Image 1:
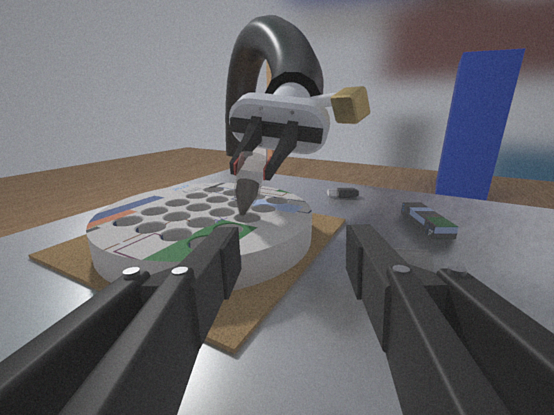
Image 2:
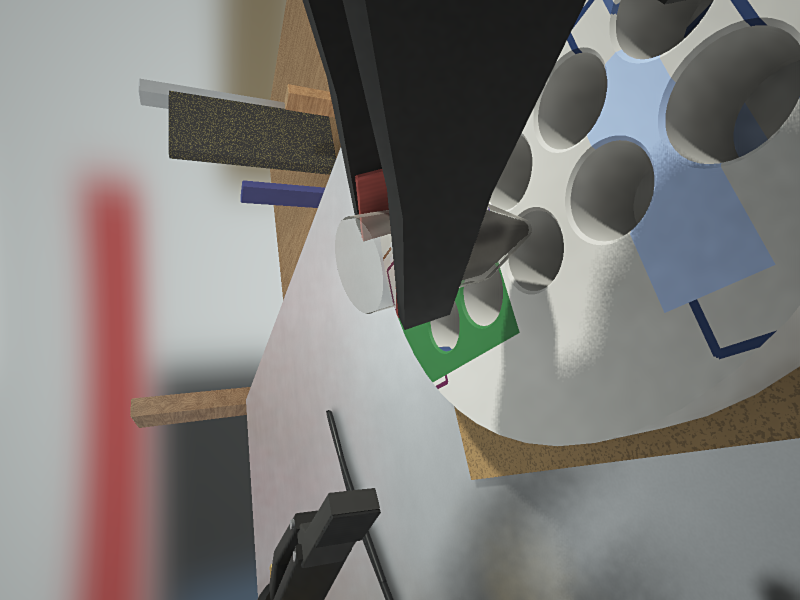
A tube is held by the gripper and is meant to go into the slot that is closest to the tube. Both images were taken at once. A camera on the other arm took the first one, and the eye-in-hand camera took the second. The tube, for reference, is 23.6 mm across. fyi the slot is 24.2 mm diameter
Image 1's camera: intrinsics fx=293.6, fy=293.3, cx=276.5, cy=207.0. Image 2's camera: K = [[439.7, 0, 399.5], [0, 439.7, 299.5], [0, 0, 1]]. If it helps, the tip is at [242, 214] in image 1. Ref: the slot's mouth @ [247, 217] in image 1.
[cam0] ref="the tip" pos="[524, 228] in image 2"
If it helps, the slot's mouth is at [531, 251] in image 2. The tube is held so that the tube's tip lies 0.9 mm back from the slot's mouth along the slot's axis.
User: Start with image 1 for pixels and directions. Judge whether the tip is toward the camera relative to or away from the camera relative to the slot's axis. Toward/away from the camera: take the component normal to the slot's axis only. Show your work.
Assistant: Image 1: tip at [242, 214], slot at [247, 217]
Image 2: tip at [524, 228], slot at [531, 251]
Let g be the gap along the axis, d the offset away from image 1's camera, and s the offset to the right in image 1
s ≈ -5.3 mm
In image 1 it looks 2.6 mm out along the axis: 0.93 g + 0.36 d = 2.6
In image 2 it looks -6.7 mm across the axis (down is positive): -0.91 d + 0.41 s = -6.7
Solving: g = 0.9 mm, d = 5.0 mm
=> Away
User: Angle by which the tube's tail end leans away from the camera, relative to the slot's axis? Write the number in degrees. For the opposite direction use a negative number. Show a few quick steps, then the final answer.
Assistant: If it were straight, the tube would be seen about 69° from end-on
It's seen about 62° from end-on
Its tail end leans 69 - 62 = 7° toward the camera, so its tip points away from the camera
=> -7
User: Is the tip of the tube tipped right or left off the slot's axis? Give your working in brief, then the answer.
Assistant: Tip at [242, 214]
50 mm back along its center line: [252, 164]
If it were straight, that would be at [240, 161]
The difference has a component of 11.9 px right
At about 1.16 px/mm, that's 11.9 / 1.16 = 10.3 mm
Its tail end leans asin(10.3 / 50) = 12° that way, so its tip points left
=> Left
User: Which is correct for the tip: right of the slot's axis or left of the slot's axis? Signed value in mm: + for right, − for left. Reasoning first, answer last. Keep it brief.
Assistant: Tip at [242, 214], slot at [247, 217]
Gap along the axis ≈ 0.9 mm
Pushed straight in, it lands at [242, 215]
Its miss has a component of 5.8 px left
Scale that way ≈ 1.09 px/mm
Offset = 5.8 / 1.09 = 5.3 mm
=> -5.3
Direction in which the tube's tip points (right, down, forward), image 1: [-0.23, 0.88, 0.42]
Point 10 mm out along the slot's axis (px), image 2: [504, 250]
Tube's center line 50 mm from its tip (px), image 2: [384, 259]
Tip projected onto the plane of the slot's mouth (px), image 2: [526, 228]
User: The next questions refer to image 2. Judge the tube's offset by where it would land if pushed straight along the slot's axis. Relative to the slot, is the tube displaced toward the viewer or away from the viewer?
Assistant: Away from the viewer
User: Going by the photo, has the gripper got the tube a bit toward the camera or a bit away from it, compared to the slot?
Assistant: A bit away from the camera, 3.0 mm.
